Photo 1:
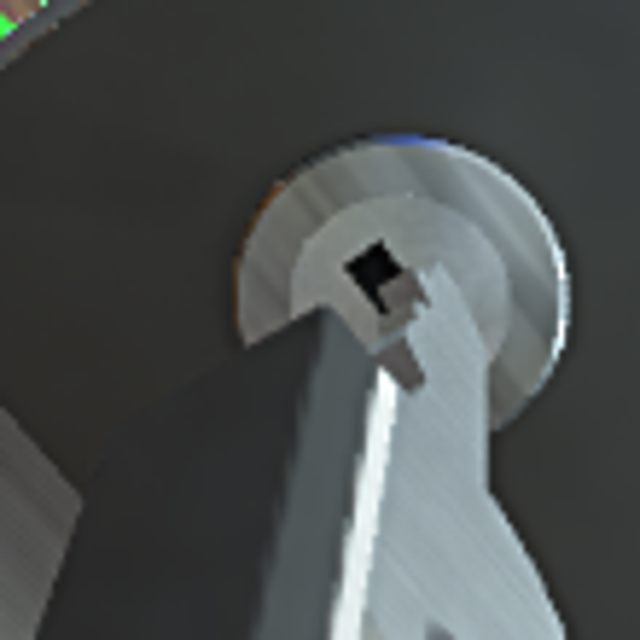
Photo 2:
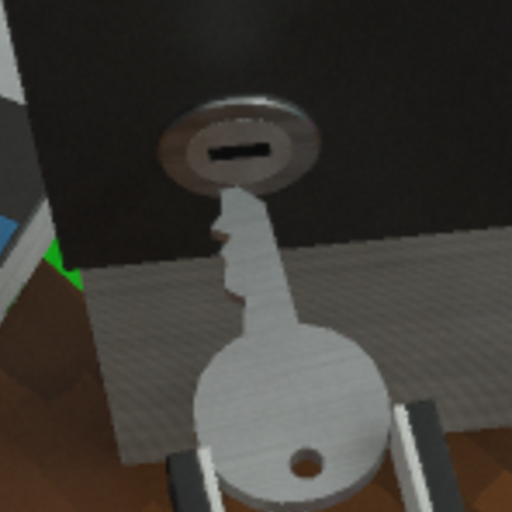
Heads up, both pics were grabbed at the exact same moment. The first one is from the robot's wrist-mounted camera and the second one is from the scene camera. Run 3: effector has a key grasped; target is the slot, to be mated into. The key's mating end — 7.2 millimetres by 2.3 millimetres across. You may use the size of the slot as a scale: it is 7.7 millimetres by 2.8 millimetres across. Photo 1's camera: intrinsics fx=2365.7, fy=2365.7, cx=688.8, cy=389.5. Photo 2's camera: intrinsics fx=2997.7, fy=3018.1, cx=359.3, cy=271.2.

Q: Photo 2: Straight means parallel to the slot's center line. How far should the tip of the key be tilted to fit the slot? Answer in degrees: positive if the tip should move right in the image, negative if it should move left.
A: +10°
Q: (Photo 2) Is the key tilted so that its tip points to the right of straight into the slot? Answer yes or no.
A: no
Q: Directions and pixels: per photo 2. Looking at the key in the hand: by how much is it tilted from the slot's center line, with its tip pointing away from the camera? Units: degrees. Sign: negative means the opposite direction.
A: -6
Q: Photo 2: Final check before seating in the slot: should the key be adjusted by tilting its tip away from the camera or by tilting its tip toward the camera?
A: It should be adjusted by tilting its tip 6° away from the camera.
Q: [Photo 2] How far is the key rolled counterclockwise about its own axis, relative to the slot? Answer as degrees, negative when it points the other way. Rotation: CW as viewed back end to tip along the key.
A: -3
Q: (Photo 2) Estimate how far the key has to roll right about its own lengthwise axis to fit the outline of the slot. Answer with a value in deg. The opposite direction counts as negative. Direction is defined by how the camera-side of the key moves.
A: -3
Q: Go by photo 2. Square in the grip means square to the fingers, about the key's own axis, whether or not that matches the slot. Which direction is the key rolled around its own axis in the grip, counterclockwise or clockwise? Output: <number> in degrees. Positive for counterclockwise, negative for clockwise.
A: 0
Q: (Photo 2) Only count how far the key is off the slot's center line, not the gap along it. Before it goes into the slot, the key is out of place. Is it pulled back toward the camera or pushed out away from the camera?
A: Pulled back
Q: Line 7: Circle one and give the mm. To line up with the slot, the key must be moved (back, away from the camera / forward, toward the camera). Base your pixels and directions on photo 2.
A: Back, away from the camera, 3.7 mm
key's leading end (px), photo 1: (430, 284)
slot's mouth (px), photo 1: (400, 302)
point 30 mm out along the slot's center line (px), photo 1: (372, 469)
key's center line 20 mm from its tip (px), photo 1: (425, 466)
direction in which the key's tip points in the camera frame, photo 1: [-0.08, -0.48, 0.87]
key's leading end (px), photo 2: (229, 193)
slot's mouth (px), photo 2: (239, 151)
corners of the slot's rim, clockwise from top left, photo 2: (207, 148), (269, 141), (271, 155), (209, 161)
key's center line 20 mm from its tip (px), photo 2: (269, 337)
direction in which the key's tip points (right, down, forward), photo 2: [-0.26, -0.85, 0.46]
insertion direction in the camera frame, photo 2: [-0.09, -0.82, 0.56]
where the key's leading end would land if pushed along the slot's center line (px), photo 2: (224, 134)
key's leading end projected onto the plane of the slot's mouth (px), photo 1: (435, 246)
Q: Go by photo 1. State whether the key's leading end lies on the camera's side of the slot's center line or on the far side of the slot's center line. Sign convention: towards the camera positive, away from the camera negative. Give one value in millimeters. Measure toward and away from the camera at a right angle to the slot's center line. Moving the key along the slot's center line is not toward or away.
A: 3.8
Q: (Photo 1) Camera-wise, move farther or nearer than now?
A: Farther
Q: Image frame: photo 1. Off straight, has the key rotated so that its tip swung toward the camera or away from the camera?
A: Toward the camera
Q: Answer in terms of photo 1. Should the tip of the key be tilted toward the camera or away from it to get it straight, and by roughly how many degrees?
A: Away from the camera, 11°
